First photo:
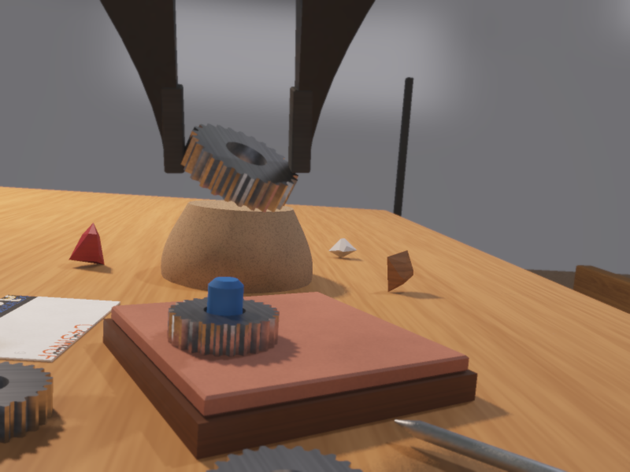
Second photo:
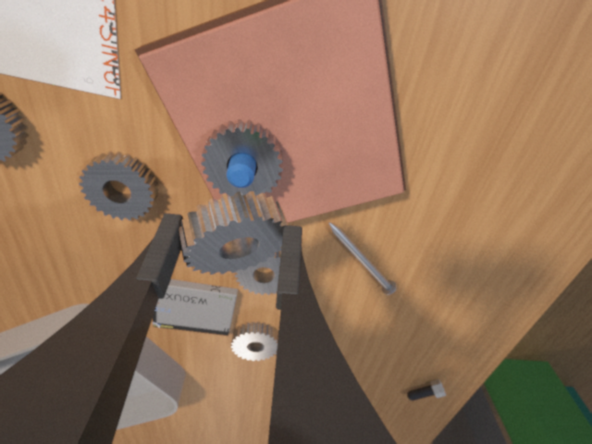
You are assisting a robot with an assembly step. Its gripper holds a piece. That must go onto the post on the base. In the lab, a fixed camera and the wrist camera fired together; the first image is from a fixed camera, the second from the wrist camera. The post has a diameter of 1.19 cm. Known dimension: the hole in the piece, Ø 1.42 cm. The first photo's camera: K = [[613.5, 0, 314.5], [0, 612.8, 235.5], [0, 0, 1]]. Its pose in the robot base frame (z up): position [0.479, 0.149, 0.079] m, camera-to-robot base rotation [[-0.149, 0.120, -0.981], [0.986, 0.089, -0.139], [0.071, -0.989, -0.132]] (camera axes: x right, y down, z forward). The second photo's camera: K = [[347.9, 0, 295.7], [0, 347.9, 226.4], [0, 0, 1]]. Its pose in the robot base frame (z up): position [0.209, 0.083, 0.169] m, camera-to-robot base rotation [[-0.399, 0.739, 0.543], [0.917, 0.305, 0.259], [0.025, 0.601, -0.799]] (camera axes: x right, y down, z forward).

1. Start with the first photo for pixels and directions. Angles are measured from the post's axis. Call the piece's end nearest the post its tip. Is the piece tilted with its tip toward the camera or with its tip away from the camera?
It's tilted 21° with its tip away from the camera.
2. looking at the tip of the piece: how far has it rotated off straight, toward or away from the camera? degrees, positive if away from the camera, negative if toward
+21°
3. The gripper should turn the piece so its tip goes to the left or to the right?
So the tip goes to the right.
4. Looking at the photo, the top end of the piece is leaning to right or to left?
right
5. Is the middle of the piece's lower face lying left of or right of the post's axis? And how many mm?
Right, 1 mm
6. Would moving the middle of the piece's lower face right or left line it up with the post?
Left
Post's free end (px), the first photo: (226, 279)
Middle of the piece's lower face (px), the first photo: (234, 179)
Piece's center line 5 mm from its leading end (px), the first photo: (240, 166)
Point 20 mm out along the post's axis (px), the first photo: (229, 219)
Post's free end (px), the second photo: (239, 178)
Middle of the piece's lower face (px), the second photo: (232, 224)
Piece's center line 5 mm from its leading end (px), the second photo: (235, 236)
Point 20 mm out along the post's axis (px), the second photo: (234, 203)
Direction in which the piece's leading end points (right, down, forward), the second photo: [-0.32, -0.82, 0.47]
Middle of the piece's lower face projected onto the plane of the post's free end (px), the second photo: (241, 178)
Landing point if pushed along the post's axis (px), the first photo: (228, 279)
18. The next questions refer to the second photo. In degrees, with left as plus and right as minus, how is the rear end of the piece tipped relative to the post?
-23°
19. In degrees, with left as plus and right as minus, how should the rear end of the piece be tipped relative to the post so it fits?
+23°
